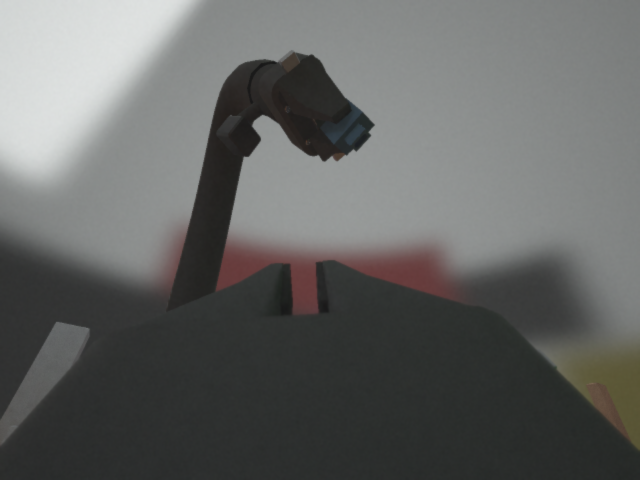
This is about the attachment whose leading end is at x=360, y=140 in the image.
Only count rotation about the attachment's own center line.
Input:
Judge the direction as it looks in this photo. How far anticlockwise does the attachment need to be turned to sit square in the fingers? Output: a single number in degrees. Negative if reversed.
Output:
-16.6

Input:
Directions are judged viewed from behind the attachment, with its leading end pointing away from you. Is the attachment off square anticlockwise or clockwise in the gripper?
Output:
Clockwise

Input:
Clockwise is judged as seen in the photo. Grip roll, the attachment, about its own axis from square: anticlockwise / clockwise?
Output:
Anticlockwise

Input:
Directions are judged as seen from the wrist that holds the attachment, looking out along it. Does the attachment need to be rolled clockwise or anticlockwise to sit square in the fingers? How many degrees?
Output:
Anticlockwise, 16.6°
